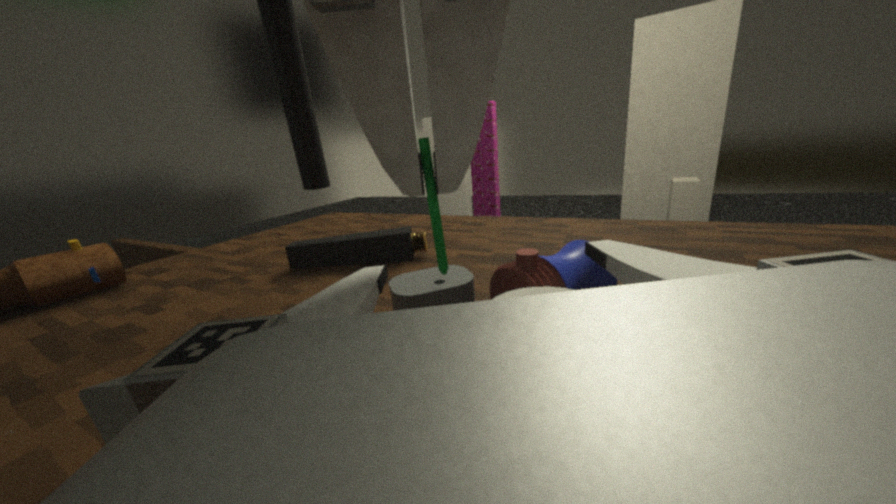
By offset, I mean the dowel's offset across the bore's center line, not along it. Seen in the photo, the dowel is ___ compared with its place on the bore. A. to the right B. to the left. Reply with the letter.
A
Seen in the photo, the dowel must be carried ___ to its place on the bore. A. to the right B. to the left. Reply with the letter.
B
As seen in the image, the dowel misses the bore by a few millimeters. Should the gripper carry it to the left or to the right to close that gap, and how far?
To the left, 2.4 mm
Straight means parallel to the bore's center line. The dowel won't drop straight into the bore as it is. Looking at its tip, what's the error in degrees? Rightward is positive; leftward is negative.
+3°
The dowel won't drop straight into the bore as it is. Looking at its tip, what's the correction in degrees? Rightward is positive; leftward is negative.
-3°
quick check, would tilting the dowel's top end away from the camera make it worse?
yes
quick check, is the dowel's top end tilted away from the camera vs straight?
yes
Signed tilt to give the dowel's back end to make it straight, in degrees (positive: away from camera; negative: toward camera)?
-4°
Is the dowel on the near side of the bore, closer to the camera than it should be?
Yes
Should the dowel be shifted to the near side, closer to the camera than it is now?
No
